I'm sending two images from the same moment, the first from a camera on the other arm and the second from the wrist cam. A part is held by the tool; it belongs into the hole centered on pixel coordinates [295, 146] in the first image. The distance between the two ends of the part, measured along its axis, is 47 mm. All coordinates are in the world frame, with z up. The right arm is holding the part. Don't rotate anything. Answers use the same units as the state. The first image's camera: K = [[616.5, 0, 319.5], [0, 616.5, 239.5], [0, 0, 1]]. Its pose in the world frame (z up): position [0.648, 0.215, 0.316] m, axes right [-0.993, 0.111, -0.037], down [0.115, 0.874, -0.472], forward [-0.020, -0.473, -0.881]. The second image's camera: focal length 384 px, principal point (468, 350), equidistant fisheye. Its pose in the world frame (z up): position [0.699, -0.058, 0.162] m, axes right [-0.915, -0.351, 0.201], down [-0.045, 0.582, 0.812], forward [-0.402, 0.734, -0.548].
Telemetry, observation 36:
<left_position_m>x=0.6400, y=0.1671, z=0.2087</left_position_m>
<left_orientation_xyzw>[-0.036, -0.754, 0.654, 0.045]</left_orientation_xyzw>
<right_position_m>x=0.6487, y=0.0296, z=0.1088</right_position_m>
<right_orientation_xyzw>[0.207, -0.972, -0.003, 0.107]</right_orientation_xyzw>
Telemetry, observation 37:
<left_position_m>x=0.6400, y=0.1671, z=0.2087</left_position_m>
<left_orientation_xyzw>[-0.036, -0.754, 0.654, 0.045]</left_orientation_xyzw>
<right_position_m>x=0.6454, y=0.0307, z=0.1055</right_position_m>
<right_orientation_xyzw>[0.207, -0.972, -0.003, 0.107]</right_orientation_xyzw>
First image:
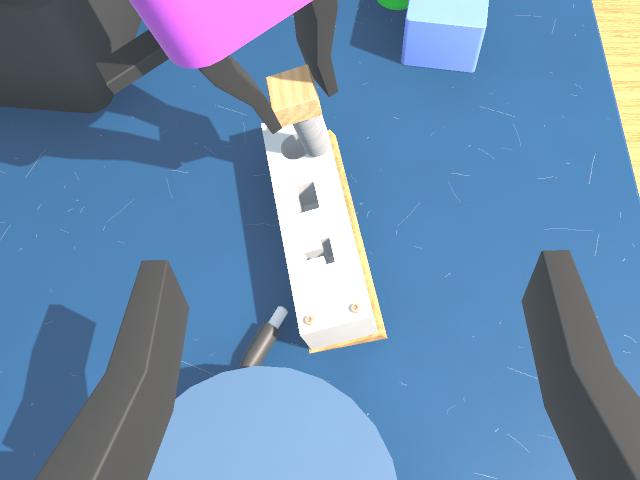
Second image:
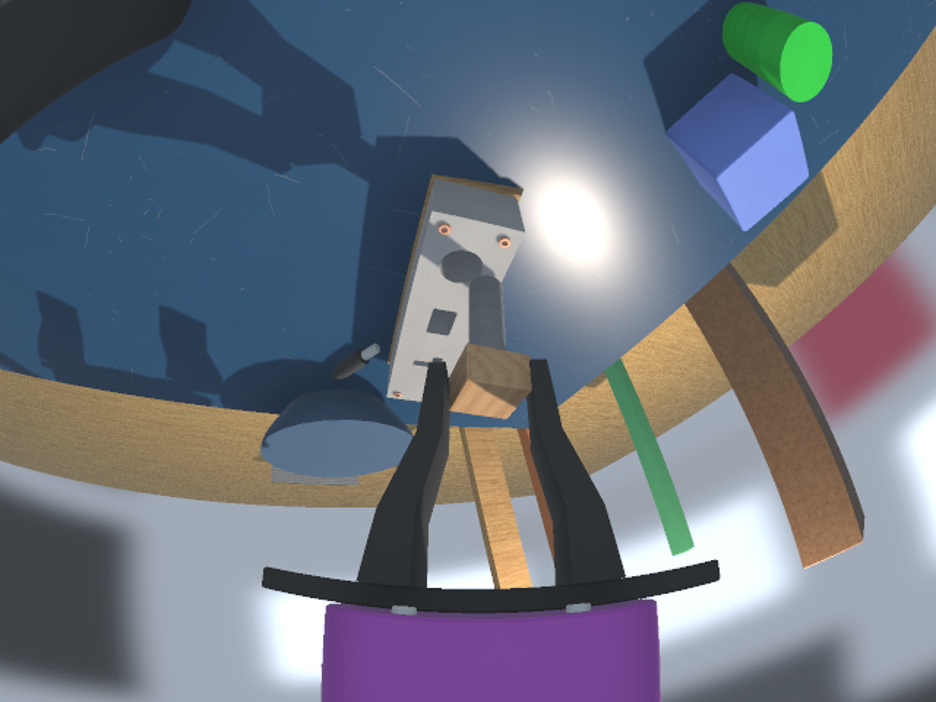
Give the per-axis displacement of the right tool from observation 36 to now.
x=-0.0033, y=0.0011, z=-0.0033
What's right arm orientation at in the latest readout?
[0.207, -0.972, -0.003, 0.107]
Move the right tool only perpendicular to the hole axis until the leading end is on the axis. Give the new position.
x=0.6563, y=0.0262, z=0.1036
